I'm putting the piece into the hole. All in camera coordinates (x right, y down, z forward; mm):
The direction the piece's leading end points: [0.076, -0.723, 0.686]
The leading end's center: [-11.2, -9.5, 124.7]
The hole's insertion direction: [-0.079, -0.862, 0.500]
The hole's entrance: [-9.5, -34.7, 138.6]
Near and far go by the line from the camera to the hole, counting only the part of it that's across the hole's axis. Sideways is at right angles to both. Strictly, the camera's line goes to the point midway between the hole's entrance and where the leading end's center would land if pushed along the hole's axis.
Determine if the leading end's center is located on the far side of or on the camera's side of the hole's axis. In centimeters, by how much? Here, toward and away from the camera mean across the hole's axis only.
far side, 0.08 cm

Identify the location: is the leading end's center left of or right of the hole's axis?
left

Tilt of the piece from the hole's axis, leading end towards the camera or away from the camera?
away

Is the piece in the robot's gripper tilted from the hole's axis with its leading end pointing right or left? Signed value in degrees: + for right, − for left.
9
